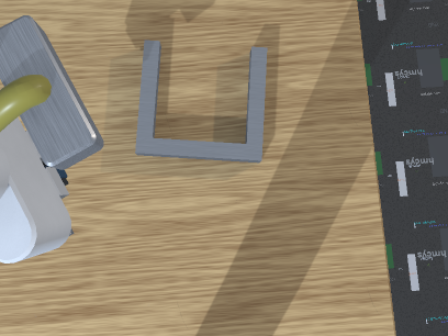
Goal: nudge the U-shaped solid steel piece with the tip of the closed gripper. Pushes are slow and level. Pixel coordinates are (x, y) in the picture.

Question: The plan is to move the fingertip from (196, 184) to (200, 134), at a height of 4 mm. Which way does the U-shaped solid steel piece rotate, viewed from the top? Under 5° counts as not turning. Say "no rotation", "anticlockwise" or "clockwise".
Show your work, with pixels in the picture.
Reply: In the picture, it goes mostly up.
The center of mass is at (201, 115).
The push's line passes through the center of mass.
Pushing up, through the center of mass, slides it with almost no turn.
Answer: no rotation
